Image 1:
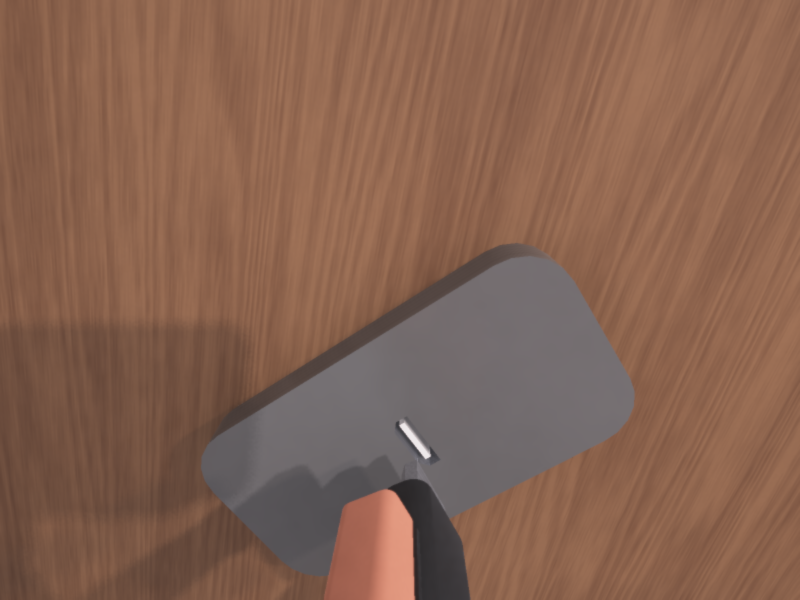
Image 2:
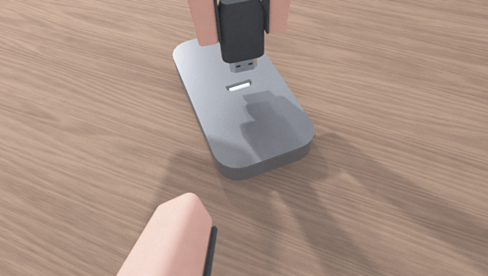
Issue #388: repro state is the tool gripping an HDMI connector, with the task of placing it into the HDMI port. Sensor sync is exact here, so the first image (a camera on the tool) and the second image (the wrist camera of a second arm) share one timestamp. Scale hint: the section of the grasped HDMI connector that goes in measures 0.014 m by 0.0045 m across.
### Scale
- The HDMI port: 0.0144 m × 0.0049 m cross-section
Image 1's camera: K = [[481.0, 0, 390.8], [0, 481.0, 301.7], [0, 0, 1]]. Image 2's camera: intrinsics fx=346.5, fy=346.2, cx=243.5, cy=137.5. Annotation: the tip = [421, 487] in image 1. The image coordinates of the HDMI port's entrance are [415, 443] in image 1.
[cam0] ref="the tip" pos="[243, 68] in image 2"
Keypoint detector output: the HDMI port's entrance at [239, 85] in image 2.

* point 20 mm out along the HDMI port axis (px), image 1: [418, 508]
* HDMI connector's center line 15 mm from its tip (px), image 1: [424, 545]
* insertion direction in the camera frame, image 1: [0.02, -0.35, 0.94]
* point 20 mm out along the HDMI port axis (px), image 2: [237, 56]
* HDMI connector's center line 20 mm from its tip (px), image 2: [241, 36]
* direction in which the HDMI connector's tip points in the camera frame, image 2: [0.05, 0.60, 0.80]
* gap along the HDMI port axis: 0.0115 m
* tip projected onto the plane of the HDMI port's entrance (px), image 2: [244, 84]
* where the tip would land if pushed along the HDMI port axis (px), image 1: [419, 452]
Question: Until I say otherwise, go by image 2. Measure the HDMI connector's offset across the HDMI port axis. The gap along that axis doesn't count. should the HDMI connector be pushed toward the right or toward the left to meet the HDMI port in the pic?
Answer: toward the left
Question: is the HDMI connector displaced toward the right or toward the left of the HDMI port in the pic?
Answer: toward the right
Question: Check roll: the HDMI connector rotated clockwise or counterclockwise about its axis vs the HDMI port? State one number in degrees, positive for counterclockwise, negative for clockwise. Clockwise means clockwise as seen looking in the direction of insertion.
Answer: -7.4
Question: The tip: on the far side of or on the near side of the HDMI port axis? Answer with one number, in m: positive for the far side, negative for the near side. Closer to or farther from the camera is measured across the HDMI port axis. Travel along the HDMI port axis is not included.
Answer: 0.0003
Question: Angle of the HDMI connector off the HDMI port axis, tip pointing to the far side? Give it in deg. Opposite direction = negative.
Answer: 0.2
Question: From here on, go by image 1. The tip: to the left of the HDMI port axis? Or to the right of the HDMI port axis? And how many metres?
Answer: 0.0009 m right
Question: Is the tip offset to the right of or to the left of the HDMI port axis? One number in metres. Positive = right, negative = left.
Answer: 0.0009
